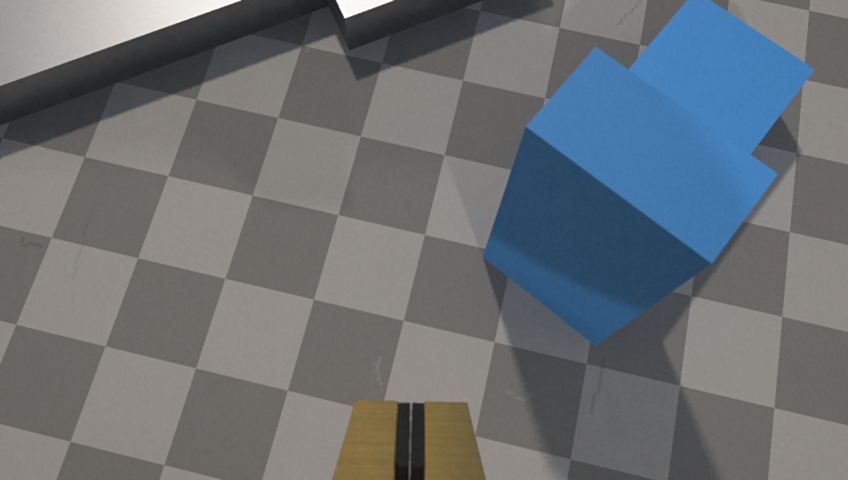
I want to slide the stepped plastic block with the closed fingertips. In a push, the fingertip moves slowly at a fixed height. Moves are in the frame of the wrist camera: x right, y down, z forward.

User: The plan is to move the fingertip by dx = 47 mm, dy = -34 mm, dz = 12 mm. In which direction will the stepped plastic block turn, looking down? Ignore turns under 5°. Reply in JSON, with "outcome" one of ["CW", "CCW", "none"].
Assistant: {"outcome": "CCW"}
